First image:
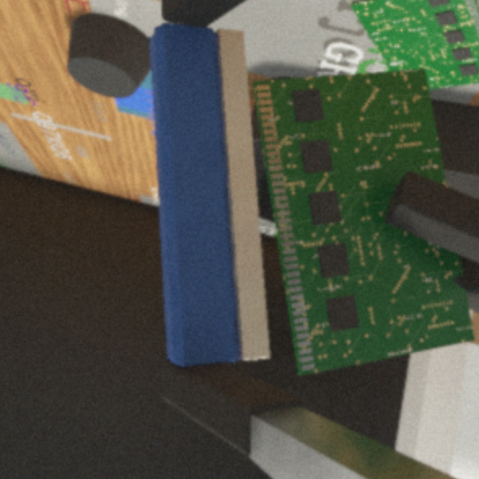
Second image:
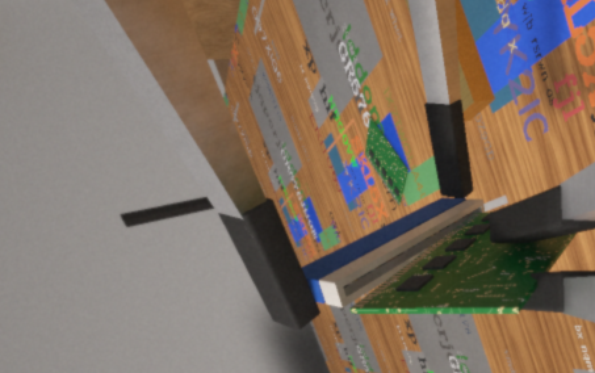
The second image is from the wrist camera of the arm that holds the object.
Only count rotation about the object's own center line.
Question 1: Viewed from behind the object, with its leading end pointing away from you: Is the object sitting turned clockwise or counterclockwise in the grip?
Counterclockwise

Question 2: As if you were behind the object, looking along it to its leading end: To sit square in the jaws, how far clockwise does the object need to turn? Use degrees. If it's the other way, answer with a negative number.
27

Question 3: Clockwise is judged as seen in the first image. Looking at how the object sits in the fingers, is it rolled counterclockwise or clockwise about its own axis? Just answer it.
Clockwise

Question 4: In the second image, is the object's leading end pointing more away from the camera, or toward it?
Away
